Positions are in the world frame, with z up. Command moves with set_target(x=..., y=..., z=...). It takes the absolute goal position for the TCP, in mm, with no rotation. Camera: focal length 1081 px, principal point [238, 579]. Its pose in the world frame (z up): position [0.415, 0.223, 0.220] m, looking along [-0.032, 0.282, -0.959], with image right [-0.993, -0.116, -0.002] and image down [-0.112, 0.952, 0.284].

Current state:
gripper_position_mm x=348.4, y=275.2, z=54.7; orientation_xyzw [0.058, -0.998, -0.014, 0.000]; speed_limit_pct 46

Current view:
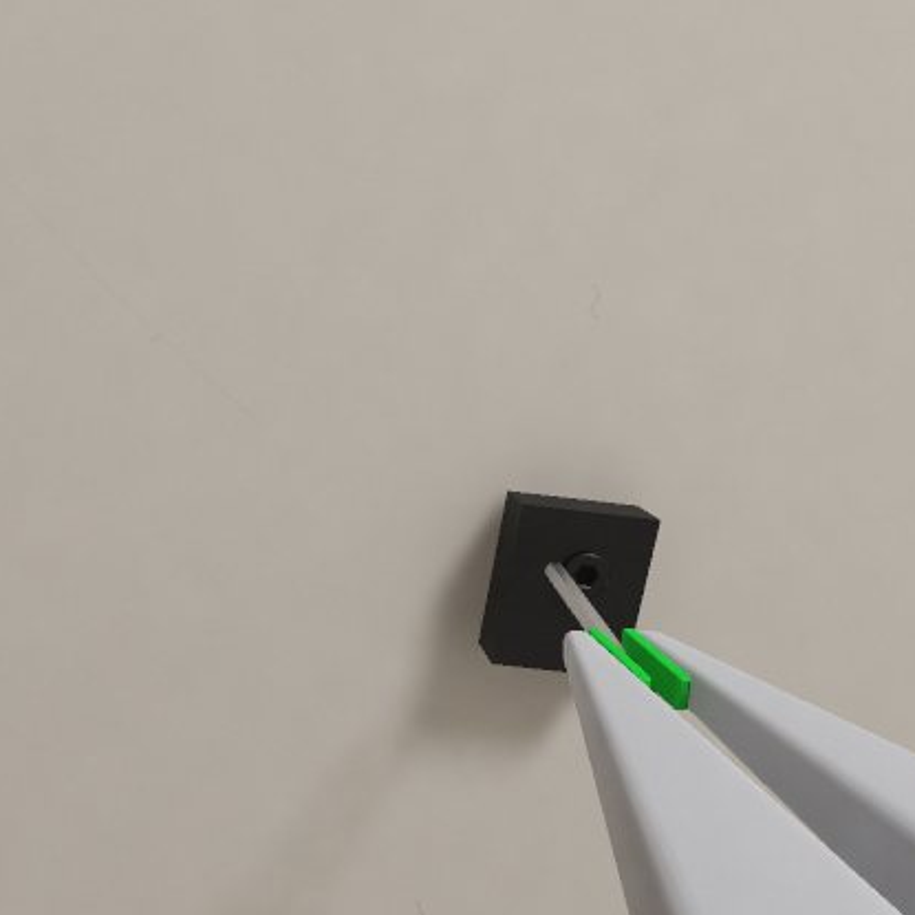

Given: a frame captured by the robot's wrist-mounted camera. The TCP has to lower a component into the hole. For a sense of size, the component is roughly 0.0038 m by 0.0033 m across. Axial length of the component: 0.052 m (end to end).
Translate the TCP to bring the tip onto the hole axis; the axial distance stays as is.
set_target(x=339.8, y=277.1, z=54.7)
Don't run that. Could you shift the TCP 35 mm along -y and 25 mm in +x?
set_target(x=373.4, y=240.2, z=54.7)
